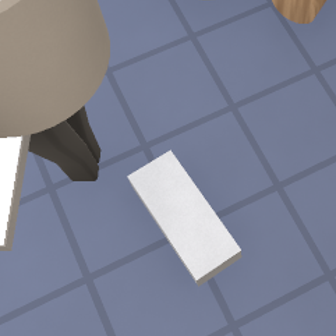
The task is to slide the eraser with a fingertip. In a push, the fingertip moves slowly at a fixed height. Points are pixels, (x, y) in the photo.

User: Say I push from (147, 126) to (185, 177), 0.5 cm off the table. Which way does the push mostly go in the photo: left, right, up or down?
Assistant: down

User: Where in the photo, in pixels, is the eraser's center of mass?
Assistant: (184, 216)

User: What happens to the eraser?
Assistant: It slides, and turns clockwise by about 15° (seen from above).
